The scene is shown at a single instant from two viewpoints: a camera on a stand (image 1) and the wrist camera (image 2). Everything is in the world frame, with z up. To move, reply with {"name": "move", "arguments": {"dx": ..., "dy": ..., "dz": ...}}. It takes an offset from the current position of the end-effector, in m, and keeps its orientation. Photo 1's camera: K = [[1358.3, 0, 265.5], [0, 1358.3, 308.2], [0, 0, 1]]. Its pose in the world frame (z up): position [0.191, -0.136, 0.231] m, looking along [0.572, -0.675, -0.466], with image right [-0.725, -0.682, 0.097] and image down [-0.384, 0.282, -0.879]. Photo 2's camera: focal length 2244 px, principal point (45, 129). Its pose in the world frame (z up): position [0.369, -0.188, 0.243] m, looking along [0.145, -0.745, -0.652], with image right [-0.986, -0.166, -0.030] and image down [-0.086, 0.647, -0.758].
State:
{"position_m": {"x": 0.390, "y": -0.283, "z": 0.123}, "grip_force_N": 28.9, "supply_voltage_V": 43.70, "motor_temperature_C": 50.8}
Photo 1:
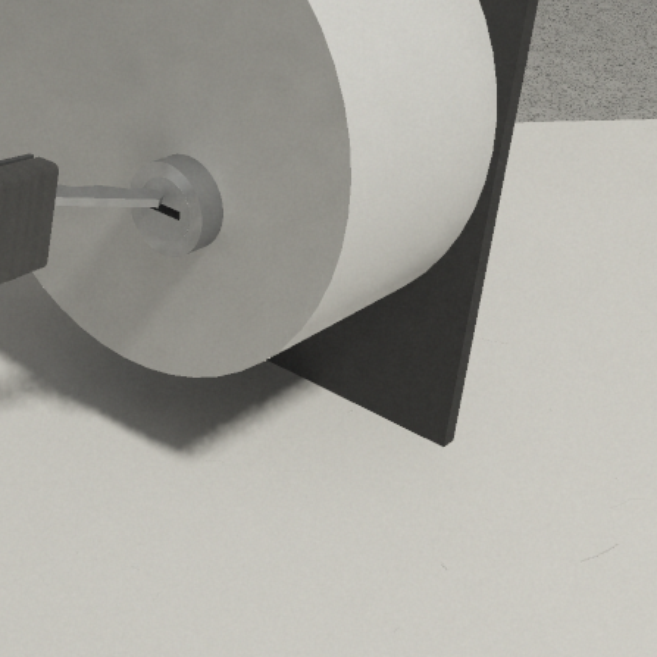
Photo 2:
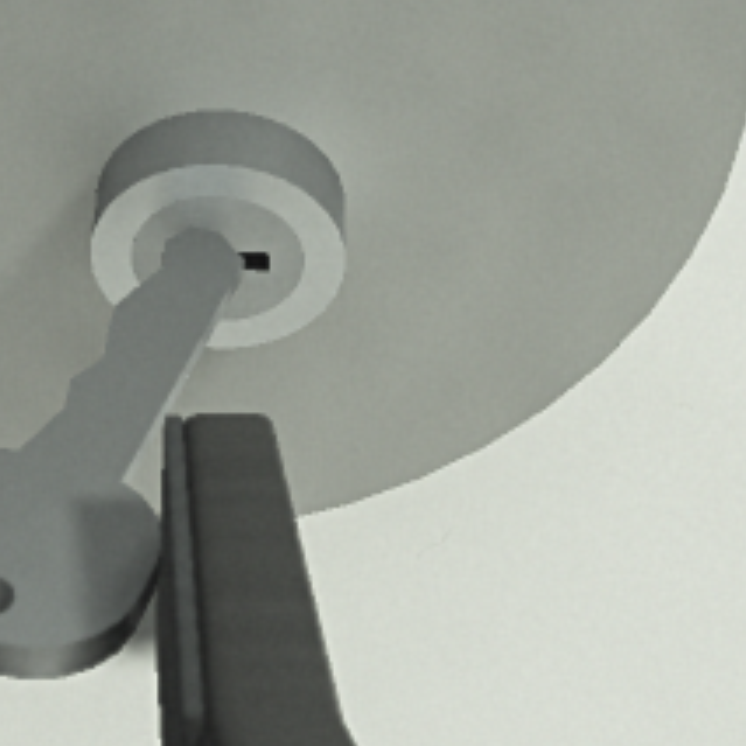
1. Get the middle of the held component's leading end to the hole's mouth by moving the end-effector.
{"name": "move", "arguments": {"dx": -0.001, "dy": -0.001, "dz": -0.003}}
